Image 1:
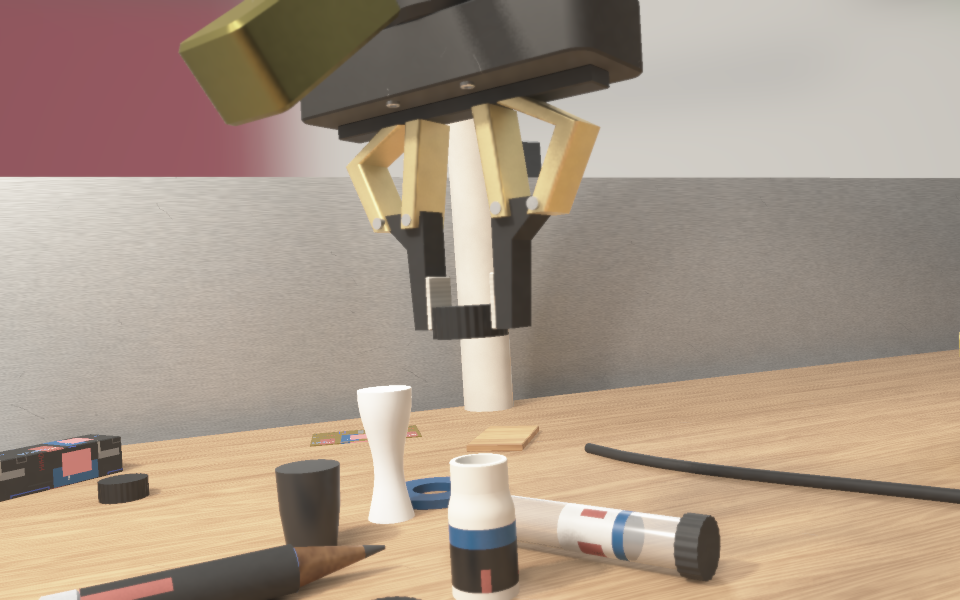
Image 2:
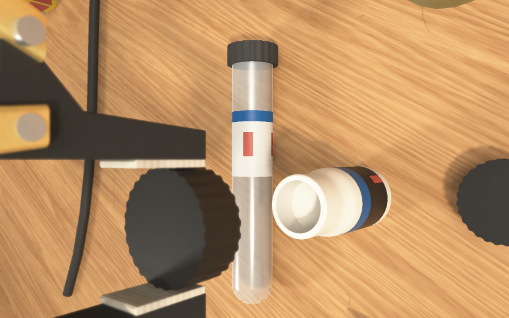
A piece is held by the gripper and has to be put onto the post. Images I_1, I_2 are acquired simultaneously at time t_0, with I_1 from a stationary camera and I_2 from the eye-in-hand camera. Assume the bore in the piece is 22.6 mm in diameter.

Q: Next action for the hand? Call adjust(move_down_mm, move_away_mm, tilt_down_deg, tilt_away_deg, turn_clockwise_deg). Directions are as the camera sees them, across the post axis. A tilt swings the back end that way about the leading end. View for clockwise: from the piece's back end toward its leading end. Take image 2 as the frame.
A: adjust(0.1, 0.3, 0, 0, 0)
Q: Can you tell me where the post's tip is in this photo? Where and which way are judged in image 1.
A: (478, 459)
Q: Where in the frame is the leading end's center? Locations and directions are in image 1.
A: (471, 336)
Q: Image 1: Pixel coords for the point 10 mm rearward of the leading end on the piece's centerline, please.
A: (469, 309)
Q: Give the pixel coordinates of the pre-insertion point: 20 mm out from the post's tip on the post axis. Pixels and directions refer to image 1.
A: (475, 405)
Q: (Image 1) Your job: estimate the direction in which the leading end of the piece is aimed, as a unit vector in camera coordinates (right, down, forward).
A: [0.06, 1.00, 0.00]
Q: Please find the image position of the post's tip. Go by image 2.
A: (297, 206)
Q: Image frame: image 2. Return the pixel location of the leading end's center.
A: (198, 222)
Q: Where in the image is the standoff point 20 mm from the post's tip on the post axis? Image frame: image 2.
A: (259, 212)
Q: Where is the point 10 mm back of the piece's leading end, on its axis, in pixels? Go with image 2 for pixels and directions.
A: (166, 227)
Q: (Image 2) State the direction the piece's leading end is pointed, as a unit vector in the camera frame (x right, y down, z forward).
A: [0.62, -0.01, 0.78]
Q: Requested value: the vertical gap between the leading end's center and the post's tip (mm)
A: 45.1
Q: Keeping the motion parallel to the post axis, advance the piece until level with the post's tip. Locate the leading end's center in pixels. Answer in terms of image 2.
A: (298, 206)
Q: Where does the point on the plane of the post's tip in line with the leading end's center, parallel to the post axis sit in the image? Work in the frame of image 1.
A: (478, 459)
